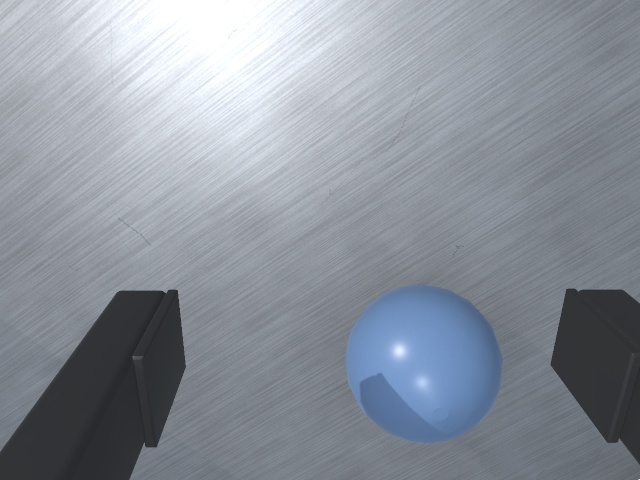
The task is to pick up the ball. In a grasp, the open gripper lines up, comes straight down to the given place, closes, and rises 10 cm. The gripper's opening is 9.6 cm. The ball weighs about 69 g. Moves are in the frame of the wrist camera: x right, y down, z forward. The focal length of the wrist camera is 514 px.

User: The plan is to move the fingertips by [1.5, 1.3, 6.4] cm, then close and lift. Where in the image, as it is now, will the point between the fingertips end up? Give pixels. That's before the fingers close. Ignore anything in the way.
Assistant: [395, 334]

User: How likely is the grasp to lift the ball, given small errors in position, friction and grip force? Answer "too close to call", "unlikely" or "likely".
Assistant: likely
